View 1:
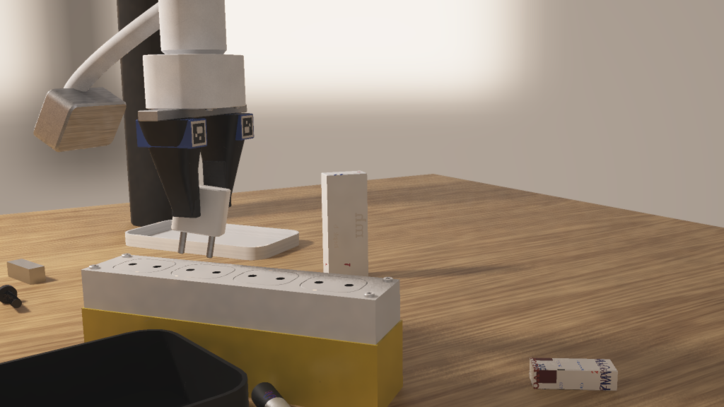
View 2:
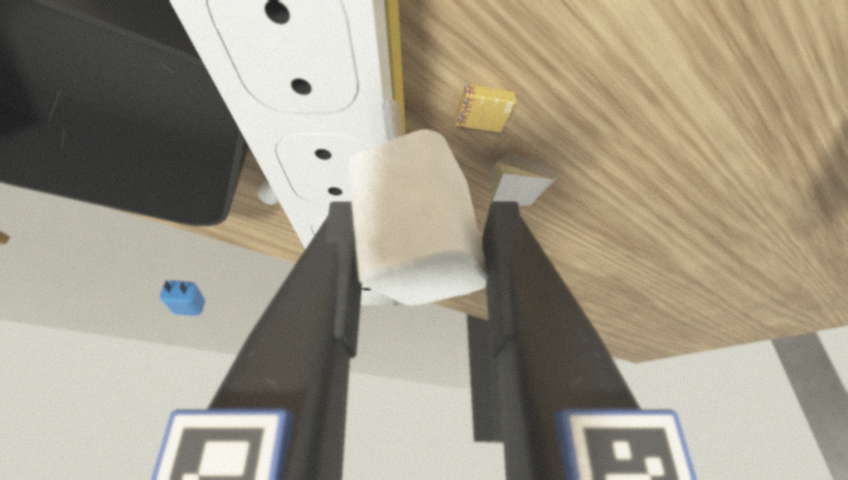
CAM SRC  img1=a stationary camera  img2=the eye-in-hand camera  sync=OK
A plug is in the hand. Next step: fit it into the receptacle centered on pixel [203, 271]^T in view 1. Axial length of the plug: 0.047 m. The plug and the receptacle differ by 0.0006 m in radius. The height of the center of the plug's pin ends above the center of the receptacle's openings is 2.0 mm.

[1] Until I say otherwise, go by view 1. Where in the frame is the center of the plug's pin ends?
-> (195, 255)

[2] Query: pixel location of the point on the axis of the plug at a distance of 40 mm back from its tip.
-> (203, 196)

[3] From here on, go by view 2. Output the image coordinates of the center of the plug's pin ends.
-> (403, 125)

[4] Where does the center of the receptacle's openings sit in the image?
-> (329, 174)

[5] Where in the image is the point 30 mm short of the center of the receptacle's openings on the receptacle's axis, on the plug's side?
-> (317, 253)

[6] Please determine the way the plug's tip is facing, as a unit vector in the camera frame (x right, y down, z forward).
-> [-0.16, -0.91, 0.39]

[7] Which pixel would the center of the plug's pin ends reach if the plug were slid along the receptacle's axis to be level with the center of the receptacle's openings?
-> (403, 120)

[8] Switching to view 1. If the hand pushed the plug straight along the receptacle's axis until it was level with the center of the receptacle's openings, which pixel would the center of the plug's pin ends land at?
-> (195, 258)

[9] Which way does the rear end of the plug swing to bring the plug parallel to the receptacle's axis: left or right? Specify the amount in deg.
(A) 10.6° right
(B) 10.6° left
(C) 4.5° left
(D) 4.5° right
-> B

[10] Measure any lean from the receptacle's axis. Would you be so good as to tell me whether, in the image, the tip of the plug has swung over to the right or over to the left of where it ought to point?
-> It has swung 10.6° over to the left.

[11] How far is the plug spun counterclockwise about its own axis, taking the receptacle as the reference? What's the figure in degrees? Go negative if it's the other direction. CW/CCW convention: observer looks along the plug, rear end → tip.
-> 20.4

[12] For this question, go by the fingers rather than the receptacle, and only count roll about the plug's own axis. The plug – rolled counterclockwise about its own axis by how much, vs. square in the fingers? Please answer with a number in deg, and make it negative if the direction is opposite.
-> 19.9

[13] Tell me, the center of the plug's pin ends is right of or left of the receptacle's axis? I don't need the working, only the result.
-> left

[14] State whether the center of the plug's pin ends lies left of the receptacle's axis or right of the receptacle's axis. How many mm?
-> left, 4.7 mm

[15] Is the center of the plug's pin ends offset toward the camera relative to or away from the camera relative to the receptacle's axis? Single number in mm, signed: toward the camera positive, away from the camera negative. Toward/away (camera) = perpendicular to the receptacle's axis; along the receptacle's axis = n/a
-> -34.5

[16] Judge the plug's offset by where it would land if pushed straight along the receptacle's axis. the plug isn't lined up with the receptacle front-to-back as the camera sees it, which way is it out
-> back, away from the camera

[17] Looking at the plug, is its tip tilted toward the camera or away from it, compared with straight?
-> toward

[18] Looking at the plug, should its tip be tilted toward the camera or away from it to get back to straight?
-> away
